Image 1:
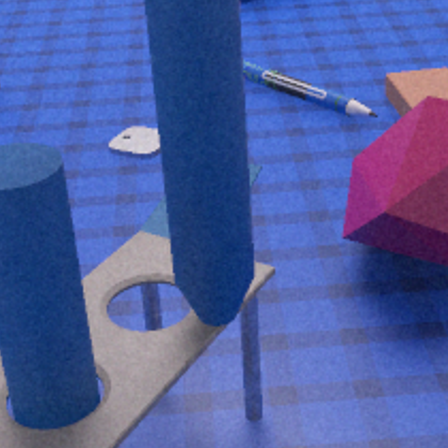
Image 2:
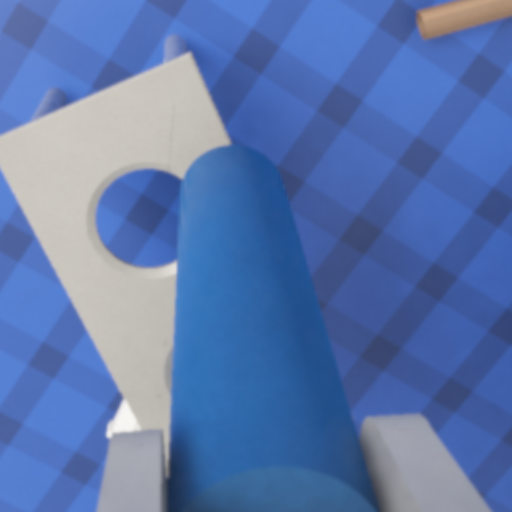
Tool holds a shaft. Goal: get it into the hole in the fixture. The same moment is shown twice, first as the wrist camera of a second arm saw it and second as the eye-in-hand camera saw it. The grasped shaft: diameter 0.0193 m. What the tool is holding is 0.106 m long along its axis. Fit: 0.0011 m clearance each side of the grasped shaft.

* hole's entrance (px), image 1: (149, 301)
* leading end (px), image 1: (217, 314)
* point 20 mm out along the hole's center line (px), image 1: (141, 233)
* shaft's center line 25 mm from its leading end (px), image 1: (210, 225)
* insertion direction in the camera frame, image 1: [0.05, 0.86, 0.51]
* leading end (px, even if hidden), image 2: (229, 175)
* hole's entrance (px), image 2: (149, 221)
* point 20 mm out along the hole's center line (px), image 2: (146, 262)
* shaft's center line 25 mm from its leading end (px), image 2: (235, 221)
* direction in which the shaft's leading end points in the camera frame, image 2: [-0.01, -0.31, 0.95]
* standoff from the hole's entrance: 0.3 mm
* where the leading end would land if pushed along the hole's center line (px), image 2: (229, 175)
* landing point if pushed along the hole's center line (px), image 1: (217, 315)
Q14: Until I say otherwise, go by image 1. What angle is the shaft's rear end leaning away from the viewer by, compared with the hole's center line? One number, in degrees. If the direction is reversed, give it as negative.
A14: 1.3
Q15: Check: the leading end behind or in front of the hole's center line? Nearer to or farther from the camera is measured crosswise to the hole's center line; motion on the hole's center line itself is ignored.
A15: in front
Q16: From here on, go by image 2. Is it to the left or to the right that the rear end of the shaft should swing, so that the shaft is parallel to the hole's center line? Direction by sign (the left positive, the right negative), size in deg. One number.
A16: -1.3
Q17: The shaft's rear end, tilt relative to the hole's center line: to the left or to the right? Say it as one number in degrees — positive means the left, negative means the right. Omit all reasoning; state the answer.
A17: 1.3
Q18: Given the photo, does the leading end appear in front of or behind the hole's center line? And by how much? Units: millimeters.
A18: 8.8 mm in front
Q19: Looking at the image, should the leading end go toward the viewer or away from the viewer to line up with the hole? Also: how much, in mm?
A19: 8.8 mm away
